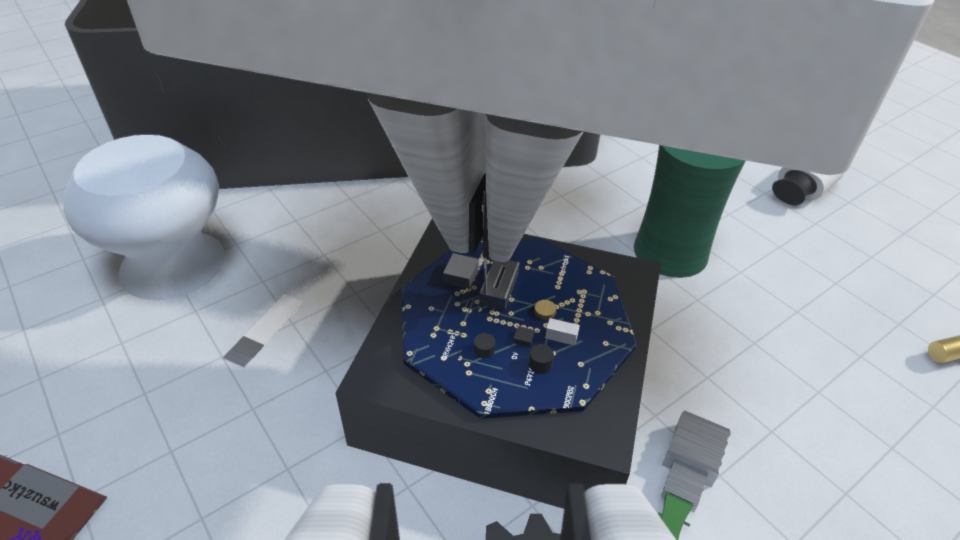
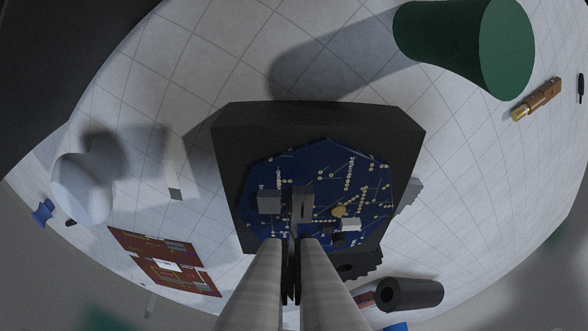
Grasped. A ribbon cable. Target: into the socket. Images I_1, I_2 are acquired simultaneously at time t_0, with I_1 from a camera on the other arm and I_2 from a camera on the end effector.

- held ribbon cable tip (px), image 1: (485,284)
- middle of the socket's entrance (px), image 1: (500,276)
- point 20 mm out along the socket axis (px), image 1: (503,224)
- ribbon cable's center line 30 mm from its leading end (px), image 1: (483,199)
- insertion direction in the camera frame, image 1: [-0.02, 0.71, 0.70]
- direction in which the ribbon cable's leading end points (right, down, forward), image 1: [0.02, 0.74, 0.67]
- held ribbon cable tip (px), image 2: (294,219)
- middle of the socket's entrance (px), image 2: (302,210)
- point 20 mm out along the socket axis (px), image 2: (304,257)
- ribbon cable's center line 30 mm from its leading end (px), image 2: (289,293)
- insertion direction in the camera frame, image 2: [0.00, -0.60, 0.80]
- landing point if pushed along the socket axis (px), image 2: (294,219)
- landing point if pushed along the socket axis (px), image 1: (485,285)
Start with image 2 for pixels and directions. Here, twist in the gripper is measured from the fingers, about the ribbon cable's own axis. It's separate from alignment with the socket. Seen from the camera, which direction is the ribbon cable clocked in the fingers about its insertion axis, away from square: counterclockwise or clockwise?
counterclockwise
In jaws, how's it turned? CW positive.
-15.3°
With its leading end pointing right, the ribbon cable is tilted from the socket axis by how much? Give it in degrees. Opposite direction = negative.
+3.3
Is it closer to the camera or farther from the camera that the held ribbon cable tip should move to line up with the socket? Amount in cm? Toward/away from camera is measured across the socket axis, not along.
closer, 0.47 cm
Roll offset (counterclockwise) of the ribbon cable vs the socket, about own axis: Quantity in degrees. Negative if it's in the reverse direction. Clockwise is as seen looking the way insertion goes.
+15.3
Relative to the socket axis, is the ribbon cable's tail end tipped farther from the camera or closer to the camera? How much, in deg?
closer, 1.8°
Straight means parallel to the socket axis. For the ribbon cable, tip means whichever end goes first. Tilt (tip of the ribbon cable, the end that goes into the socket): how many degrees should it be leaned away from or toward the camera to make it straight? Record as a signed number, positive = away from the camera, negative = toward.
-1.8°
